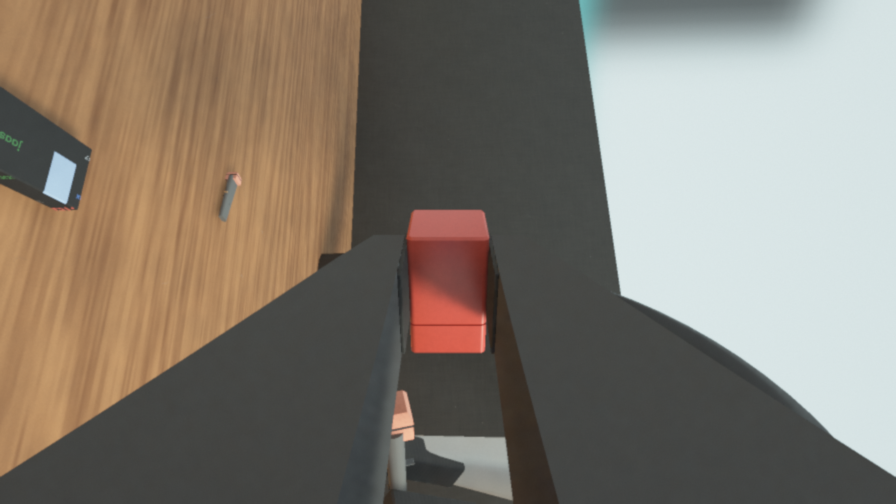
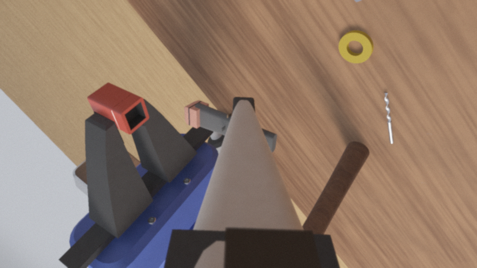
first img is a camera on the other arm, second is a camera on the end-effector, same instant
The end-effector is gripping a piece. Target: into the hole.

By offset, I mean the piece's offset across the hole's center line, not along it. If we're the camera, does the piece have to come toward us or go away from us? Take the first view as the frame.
toward us
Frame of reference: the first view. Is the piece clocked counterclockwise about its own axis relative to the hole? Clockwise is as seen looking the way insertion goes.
No
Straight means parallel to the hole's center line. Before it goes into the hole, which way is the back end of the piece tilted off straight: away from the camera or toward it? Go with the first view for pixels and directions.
The back end is tilted 4° away from the camera.
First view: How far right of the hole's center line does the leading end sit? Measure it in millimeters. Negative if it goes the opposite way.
-13.2
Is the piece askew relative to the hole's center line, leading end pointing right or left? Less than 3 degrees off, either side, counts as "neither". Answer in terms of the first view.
neither
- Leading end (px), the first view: x=390, y=403
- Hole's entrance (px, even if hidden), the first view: x=448, y=331
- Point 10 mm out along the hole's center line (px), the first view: x=448, y=369
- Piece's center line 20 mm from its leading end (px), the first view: x=395, y=459
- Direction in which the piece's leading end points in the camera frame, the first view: [0.00, -0.87, -0.49]
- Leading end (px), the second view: x=189, y=110
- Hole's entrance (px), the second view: x=135, y=116
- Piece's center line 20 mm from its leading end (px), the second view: x=224, y=124
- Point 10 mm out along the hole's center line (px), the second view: x=151, y=123
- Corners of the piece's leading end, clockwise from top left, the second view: x=184, y=107, x=193, y=101, x=194, y=114, x=184, y=120
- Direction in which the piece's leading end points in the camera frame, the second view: [-0.84, -0.33, 0.44]
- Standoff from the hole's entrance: 23.0 mm
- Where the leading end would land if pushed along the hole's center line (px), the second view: x=153, y=95
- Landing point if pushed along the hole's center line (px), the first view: x=384, y=321
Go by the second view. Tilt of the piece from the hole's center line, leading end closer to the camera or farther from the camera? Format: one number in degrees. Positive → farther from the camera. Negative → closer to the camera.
3
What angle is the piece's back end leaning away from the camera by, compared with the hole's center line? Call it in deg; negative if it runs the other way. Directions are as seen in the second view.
-3
